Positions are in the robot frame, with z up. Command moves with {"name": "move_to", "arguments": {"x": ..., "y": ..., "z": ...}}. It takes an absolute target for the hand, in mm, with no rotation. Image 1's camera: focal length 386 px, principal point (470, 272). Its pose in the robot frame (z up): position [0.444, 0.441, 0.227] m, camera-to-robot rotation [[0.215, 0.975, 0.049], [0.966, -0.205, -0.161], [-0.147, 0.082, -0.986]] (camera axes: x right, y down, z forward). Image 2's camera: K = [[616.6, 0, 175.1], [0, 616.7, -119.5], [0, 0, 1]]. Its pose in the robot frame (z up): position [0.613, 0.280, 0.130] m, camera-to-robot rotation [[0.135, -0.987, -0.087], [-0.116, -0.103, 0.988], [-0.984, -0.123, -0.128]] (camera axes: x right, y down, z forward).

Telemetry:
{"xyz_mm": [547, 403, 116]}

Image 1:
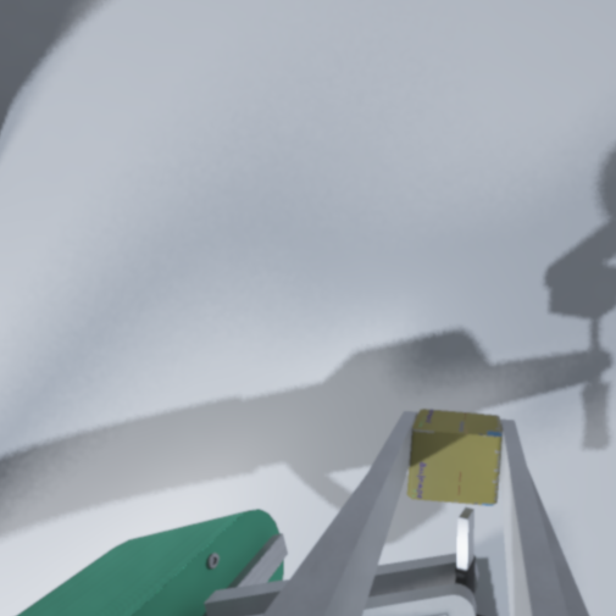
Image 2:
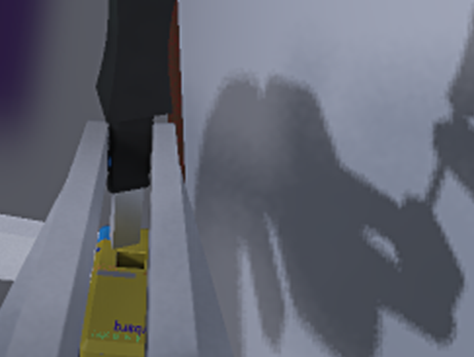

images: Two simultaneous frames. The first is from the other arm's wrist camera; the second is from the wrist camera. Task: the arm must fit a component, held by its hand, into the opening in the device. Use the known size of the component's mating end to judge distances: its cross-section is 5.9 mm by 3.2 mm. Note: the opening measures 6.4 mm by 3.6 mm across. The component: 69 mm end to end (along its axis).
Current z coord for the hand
116
